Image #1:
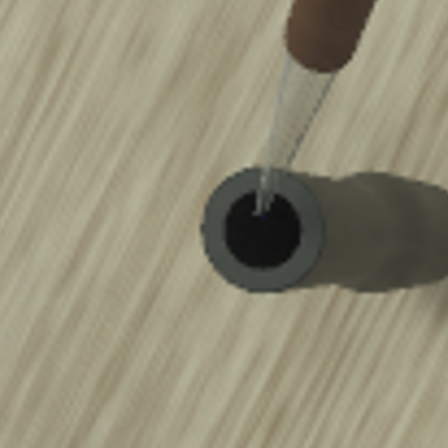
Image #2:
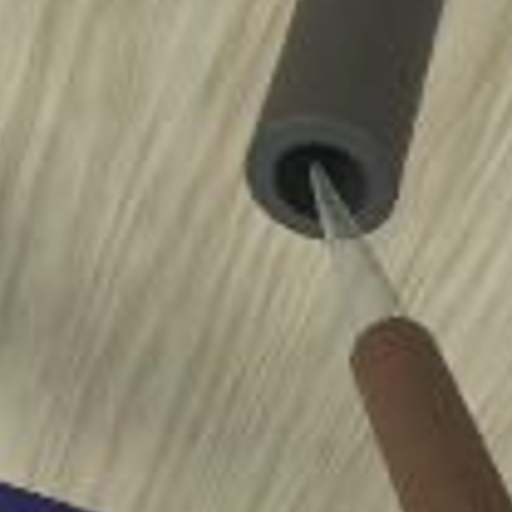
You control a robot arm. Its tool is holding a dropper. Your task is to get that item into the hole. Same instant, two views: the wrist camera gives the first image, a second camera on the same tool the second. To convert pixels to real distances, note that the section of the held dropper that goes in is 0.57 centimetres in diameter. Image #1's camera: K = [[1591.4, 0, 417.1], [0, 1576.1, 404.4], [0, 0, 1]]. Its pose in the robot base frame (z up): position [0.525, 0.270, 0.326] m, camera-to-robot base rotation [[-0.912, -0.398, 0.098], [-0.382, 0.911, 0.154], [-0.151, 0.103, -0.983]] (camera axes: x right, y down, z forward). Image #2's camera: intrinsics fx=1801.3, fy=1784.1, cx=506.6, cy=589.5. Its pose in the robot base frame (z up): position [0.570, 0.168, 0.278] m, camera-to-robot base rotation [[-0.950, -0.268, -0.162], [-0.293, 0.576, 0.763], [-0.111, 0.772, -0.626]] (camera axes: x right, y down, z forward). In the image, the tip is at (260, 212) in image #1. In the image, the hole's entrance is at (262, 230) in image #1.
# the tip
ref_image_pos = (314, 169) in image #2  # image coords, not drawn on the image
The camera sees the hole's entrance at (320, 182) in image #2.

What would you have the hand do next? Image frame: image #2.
Swing the dropper's back end 11° to the left and 25° away from the viewer, pivoting on its tip. Shift the dropper 2.0 mm away from the viewer. Then slide it straight in.
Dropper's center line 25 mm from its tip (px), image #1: (286, 136)
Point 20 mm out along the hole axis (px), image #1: (217, 229)
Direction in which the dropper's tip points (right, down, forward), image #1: [-0.21, 0.21, 0.95]
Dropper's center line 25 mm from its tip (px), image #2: (350, 253)
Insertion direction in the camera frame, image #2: [0.11, -0.77, 0.63]
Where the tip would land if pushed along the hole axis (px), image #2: (316, 165)
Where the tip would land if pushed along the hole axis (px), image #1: (261, 212)
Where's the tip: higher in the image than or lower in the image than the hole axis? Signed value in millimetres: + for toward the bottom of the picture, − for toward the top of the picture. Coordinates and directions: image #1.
-2.2
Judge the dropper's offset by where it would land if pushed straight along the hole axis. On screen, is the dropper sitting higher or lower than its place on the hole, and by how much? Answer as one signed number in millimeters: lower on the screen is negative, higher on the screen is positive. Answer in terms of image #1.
+2.2 mm
